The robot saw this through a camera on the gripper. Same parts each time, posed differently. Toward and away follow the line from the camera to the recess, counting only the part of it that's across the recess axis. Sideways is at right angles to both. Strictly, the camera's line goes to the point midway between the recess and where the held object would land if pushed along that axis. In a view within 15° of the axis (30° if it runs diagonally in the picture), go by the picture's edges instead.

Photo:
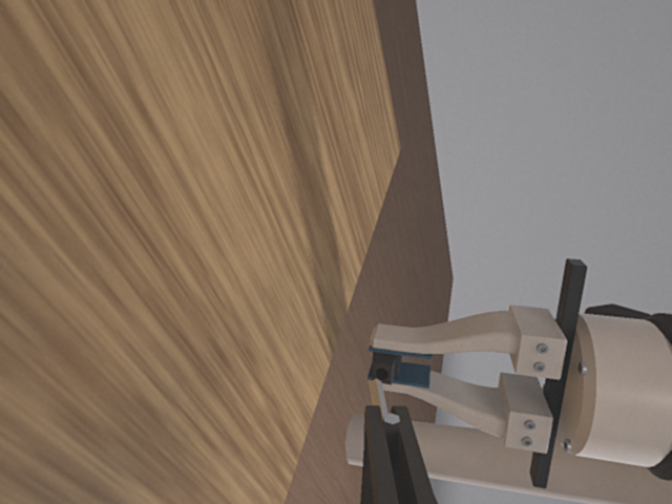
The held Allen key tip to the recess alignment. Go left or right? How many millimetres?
Right, 1.0 mm

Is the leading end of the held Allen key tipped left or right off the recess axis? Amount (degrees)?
Left, 15.7 deg

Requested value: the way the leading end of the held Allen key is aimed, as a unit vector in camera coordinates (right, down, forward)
[-0.01, -0.28, 0.96]

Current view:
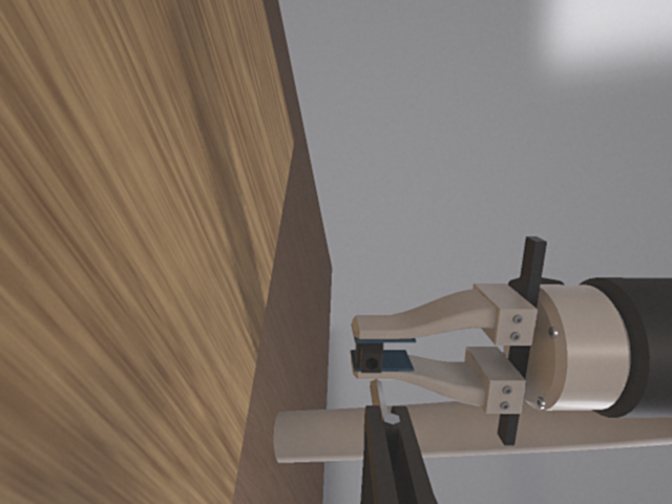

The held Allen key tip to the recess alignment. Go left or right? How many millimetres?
0.0 mm

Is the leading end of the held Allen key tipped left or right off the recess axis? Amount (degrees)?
0.0 deg

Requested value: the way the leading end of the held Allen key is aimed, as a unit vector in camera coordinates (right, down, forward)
[-0.01, -0.28, 0.96]

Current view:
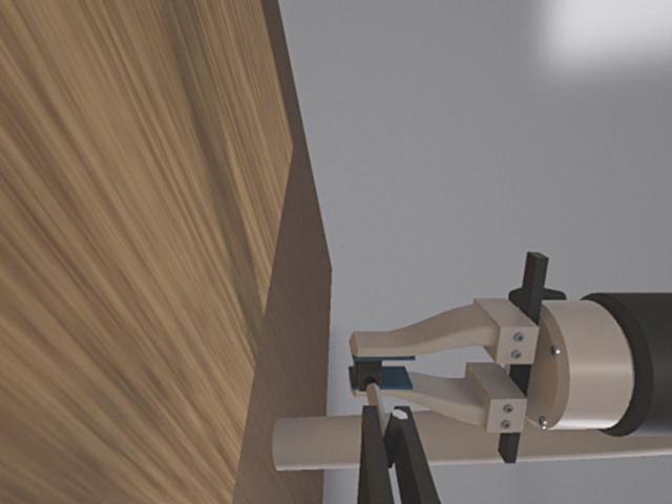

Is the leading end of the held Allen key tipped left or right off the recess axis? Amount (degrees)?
Left, 1.4 deg

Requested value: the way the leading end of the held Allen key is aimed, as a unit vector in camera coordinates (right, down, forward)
[-0.03, -0.20, 0.98]

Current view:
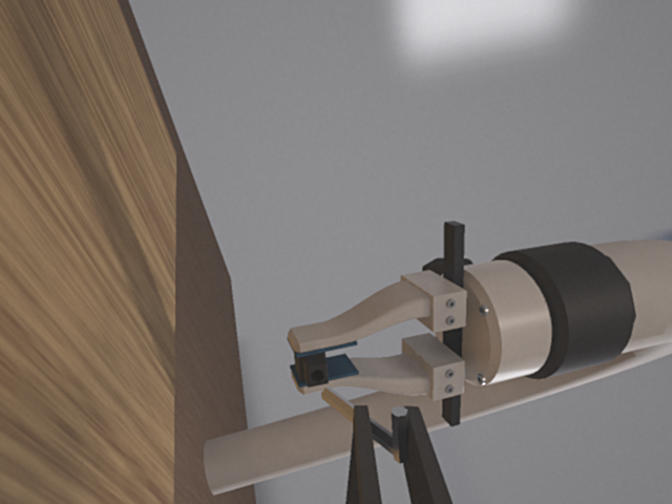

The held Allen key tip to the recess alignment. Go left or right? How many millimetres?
Left, 0.1 mm

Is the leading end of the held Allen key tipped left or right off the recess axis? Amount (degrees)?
Left, 19.3 deg

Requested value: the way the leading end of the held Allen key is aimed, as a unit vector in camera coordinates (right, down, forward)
[-0.58, -0.19, 0.79]

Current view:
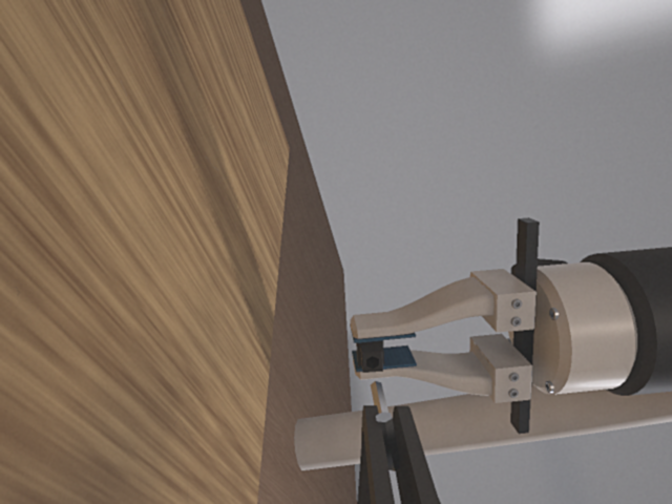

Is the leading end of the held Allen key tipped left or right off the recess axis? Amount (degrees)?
Left, 0.9 deg

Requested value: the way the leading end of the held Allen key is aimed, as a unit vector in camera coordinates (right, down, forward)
[-0.03, -0.24, 0.97]

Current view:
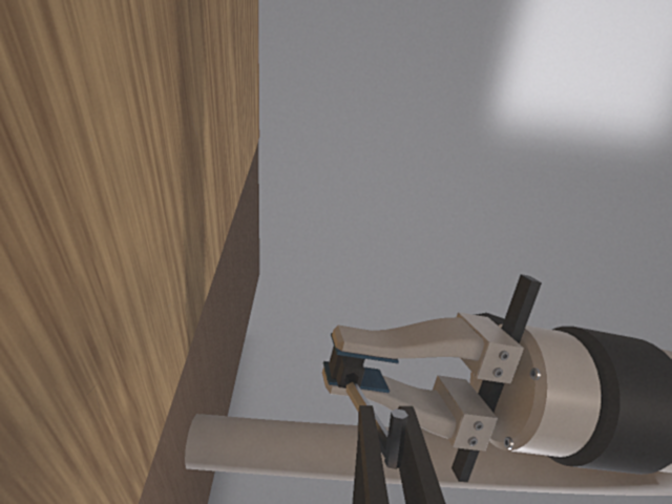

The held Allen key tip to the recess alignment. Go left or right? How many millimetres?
Right, 1.0 mm

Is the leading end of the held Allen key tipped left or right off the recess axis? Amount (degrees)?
Left, 9.8 deg

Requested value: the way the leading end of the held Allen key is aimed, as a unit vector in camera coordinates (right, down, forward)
[-0.28, -0.23, 0.93]
